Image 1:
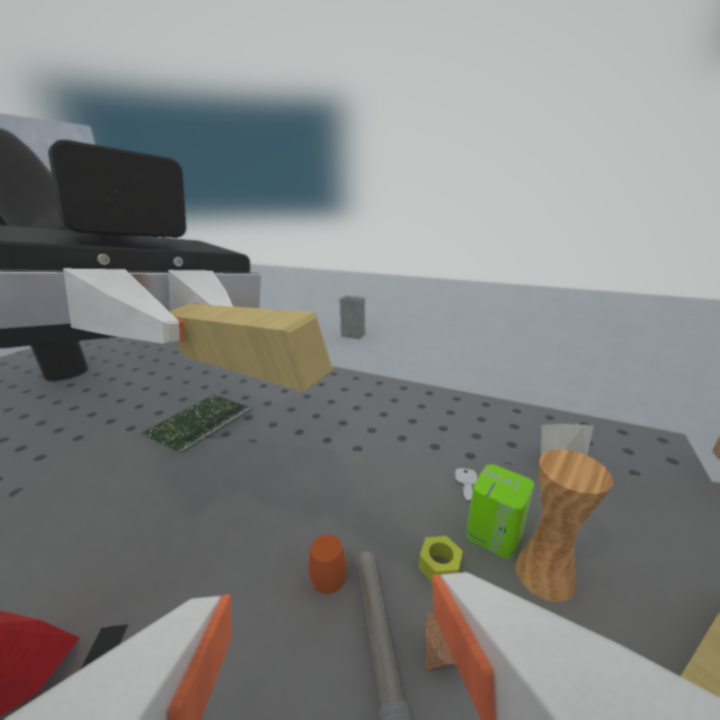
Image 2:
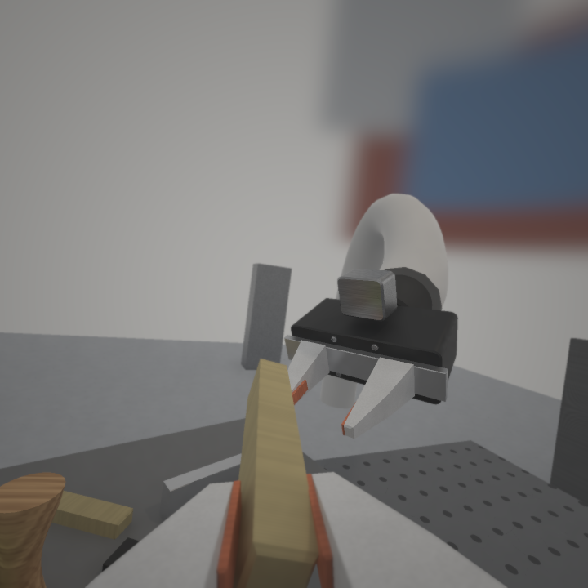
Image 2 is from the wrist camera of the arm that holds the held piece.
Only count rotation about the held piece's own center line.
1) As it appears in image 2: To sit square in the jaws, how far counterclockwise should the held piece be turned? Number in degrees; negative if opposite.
19
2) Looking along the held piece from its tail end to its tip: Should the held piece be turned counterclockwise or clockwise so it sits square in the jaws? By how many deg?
counterclockwise, 19°
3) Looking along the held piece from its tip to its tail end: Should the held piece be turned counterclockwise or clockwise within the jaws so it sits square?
clockwise
